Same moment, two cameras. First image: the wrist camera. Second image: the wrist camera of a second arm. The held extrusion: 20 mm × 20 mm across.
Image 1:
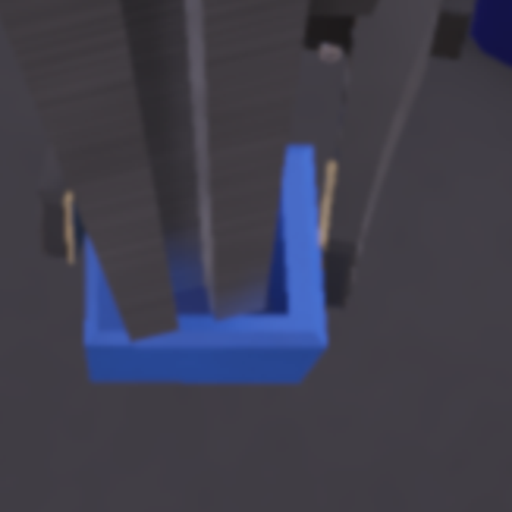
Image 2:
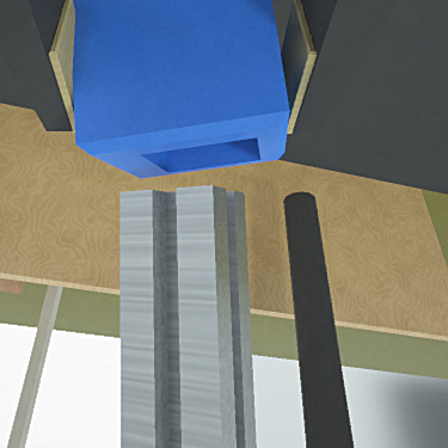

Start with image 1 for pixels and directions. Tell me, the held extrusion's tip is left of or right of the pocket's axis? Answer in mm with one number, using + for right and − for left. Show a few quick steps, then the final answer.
Tip at (180, 261), pocket at (215, 247)
Gap along the axis ≈ 6.0 mm
Pushed straight in, it lands at (178, 272)
Its miss has a component of 31.3 px left
Scale that way ≈ 6.51 px/mm
Offset = 31.3 / 6.51 = 4.8 mm
So: -4.8
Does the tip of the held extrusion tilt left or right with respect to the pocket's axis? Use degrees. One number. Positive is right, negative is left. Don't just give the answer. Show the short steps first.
Tip at (180, 261)
50 mm back along its center line: (163, 138)
If it were straight, that would be at (201, 126)
The difference has a component of 35.3 px left
At about 9.33 px/mm, that's 35.3 / 9.33 = 3.8 mm
Its rear end leans asin(3.8 / 50) = 4° that way, so its tip points right
So: 4
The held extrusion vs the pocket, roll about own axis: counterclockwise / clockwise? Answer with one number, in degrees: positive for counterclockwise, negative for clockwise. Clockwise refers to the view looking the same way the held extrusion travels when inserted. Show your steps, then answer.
Across its tip, its midline runs from (115, 277) to (245, 245)
Matched to the pocket, that would run from (113, 262) to (248, 259)
So it's rolled about 13° counterclockwise
So: 13
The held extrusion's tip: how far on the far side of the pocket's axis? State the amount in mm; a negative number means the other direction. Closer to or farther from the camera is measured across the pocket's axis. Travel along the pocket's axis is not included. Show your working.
Image 1: tip at (180, 261), pocket at (215, 247)
Image 2: tip at (185, 192), pocket at (206, 157)
Let g be the gap along the axis, d the offset away from image 1's camera, and s the offset to the right in image 1
s ≈ -4.8 mm
In image 1 it looks -3.4 mm out along the axis: 0.31 g + 0.95 d + 0.04 s = -3.4
In image 2 it looks 6.9 mm out along the axis: 0.98 g - 0.21 d + 0.02 s = 6.9
Solving: g = 6.0 mm, d = -5.3 mm
So: -5.3
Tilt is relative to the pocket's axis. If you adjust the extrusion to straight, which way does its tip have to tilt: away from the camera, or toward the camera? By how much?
Toward the camera, 2 degrees
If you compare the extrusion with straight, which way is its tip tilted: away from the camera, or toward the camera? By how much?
Away from the camera, 2 degrees
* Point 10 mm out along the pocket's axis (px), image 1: (221, 226)
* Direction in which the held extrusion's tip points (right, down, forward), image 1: [0.10, 0.38, 0.92]
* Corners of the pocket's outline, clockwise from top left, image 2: (140, 154), (257, 137), (260, 160), (168, 172)
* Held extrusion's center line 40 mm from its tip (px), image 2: (190, 394)
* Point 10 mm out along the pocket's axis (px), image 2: (212, 206)
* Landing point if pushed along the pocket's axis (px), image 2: (182, 165)
